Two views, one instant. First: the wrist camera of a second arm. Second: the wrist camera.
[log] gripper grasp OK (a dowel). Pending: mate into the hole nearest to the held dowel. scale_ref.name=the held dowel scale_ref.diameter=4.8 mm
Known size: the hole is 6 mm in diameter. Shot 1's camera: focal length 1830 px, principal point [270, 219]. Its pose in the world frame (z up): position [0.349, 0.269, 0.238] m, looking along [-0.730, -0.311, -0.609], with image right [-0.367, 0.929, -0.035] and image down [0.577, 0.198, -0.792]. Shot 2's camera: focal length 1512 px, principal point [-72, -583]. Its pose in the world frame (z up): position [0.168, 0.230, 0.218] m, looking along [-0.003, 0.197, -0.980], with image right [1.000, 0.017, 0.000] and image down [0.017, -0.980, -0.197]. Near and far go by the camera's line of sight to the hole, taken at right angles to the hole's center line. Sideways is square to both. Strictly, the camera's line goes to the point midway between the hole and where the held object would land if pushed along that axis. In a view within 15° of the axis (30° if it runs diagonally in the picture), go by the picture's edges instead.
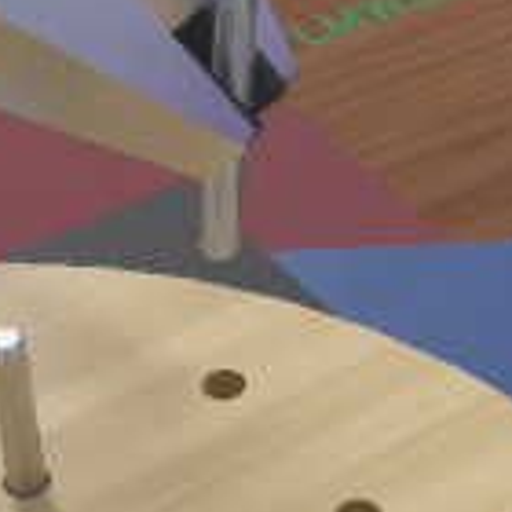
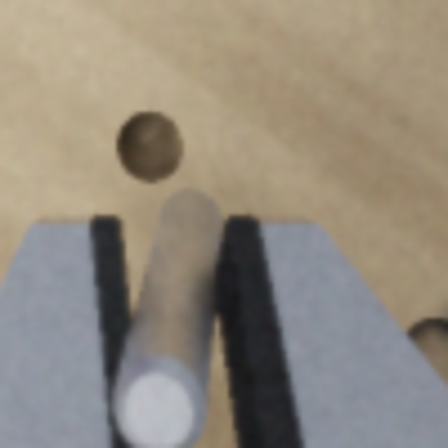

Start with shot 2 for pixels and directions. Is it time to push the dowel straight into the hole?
Not yet. Tilt the dowel's back end 10° right and 8° to the far side, pivoting on its tip. Then push it straight in.
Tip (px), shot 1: [218, 253]
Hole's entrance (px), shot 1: [223, 384]
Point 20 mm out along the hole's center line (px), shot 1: [215, 266]
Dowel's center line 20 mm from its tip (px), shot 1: [229, 105]
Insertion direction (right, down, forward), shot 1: [0.03, 0.79, 0.61]
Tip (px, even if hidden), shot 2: [192, 221]
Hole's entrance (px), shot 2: [150, 146]
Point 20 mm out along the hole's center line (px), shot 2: [188, 219]
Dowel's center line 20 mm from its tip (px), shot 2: [176, 311]
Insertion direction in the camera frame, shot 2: [0.00, 0.20, 0.98]
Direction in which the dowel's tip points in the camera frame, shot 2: [0.21, 0.23, 0.95]
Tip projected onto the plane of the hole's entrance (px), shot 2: [149, 140]
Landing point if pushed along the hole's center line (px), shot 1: [227, 385]
